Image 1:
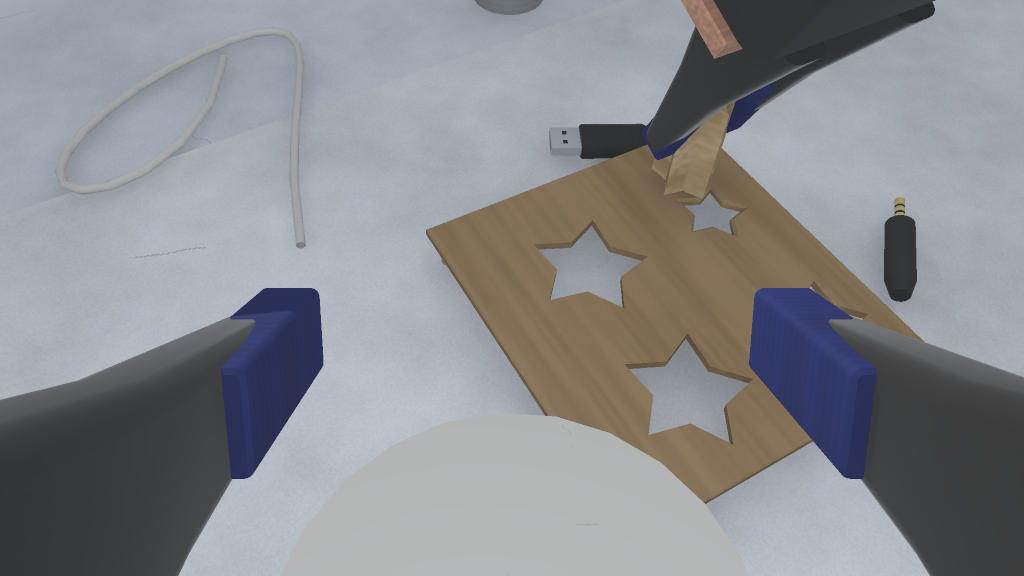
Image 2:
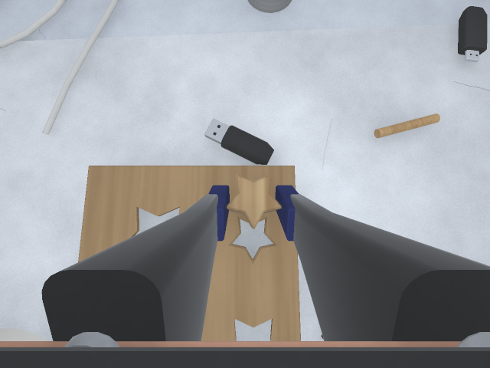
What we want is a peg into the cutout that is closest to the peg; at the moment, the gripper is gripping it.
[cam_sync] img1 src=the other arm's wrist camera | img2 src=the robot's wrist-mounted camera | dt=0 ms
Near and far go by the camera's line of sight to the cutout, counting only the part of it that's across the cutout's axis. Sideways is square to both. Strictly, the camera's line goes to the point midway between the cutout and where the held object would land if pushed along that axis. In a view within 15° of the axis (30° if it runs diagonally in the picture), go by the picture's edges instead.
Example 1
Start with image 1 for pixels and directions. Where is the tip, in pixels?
(682, 179)
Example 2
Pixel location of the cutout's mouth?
(713, 211)
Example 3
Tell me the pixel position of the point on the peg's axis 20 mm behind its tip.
(693, 137)
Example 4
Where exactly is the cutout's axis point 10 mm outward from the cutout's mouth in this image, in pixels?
(719, 191)
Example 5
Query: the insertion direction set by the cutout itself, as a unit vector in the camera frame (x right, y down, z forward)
[-0.03, 0.61, 0.79]
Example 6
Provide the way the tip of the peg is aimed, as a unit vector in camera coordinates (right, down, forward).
[-0.03, 0.61, 0.79]
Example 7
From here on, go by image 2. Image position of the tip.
(250, 205)
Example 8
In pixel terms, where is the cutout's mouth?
(252, 237)
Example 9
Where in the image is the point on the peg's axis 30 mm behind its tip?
(253, 200)
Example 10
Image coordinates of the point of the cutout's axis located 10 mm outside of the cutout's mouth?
(253, 238)
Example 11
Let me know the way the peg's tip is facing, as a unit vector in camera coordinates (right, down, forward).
[0.00, 0.16, 0.99]
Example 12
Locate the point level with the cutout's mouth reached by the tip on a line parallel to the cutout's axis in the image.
(250, 205)
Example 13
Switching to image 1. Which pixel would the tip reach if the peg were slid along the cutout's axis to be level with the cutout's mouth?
(681, 181)
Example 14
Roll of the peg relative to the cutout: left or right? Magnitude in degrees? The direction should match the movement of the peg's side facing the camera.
0°
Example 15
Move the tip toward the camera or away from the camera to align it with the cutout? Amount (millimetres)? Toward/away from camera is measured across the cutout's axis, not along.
toward, 10 mm
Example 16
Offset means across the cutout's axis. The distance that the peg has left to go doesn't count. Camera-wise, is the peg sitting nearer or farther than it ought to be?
farther
